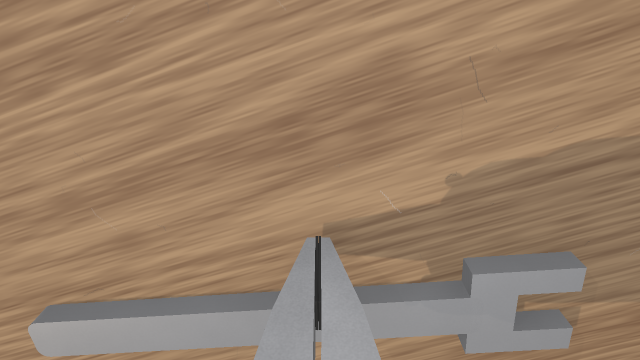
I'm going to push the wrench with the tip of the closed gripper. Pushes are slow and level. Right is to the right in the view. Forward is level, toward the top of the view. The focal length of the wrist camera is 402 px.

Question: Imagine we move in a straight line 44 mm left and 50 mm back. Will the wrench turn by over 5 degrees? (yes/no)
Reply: yes

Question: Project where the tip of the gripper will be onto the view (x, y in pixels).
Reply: (215, 347)

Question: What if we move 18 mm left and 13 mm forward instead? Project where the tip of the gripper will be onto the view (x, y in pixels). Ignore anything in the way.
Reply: (268, 218)
